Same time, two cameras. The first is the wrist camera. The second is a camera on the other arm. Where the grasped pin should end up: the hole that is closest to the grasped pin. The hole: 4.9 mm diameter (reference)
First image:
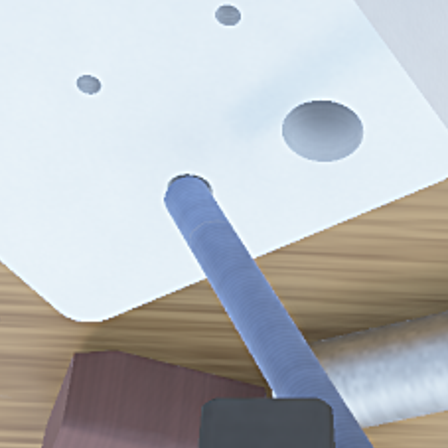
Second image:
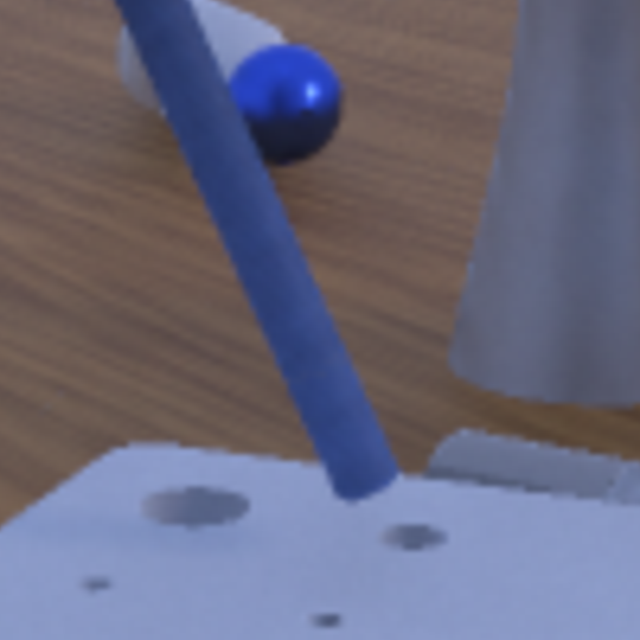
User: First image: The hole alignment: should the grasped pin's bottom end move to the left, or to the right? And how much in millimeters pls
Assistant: 0 mm

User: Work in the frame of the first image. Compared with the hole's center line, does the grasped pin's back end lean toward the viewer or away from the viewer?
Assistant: Toward

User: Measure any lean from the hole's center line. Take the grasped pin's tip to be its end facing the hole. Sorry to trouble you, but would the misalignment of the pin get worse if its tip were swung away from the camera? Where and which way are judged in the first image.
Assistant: Yes

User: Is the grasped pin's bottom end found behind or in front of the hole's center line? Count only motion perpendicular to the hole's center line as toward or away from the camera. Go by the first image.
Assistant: In front
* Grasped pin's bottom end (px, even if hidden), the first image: (184, 194)
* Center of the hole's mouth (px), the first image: (189, 190)
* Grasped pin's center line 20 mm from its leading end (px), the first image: (248, 298)
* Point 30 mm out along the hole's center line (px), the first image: (160, 416)
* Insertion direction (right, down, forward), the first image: [0.00, -0.78, 0.63]
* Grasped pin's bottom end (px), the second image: (371, 491)
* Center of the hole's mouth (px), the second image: (411, 536)
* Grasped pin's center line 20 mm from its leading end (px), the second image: (254, 228)
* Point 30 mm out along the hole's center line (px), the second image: (421, 115)
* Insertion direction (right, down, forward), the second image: [0.05, 0.92, 0.38]
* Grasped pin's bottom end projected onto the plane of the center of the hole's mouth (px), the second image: (370, 546)
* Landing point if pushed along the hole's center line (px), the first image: (188, 166)

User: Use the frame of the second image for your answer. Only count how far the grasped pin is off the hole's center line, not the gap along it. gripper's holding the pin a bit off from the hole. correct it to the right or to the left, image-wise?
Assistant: to the right

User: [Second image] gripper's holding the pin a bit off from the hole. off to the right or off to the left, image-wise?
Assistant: to the left
